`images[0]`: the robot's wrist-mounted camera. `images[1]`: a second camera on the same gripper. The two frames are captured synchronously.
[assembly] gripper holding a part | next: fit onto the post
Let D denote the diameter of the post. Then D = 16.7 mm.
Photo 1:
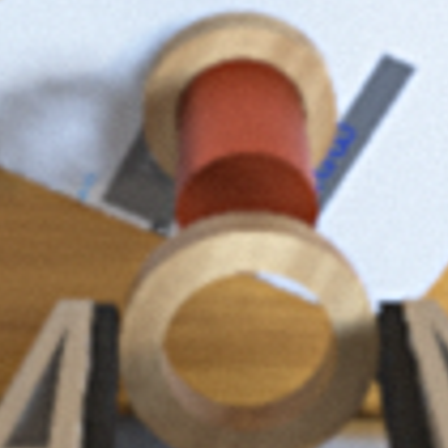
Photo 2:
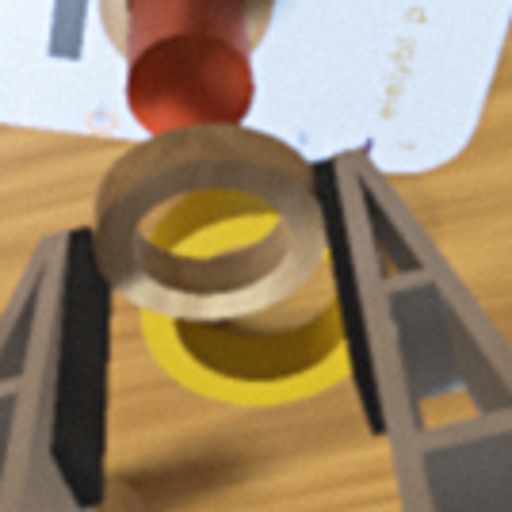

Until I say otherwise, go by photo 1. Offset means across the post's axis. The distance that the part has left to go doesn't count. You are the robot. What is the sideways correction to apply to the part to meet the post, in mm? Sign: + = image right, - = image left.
+1.0 mm
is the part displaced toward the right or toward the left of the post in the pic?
toward the left
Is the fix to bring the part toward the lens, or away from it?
Away from the lens, 1.2 mm.
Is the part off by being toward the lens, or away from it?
Toward the lens, 1.2 mm.
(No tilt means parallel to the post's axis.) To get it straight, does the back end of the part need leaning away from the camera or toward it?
Away from the camera
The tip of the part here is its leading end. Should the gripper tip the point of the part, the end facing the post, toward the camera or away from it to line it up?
Toward the camera
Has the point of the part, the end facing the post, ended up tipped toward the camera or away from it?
Away from it
